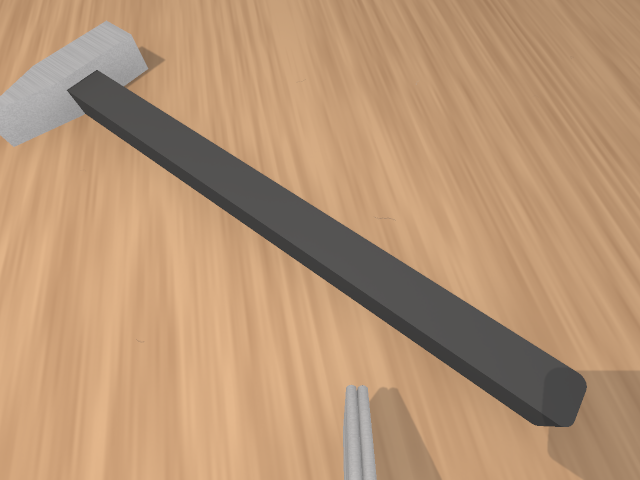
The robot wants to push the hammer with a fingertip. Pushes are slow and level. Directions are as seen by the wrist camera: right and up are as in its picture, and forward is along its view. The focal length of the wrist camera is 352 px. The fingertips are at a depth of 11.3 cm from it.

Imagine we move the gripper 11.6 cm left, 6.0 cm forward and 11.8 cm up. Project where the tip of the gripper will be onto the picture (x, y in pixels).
(107, 110)

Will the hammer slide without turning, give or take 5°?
No
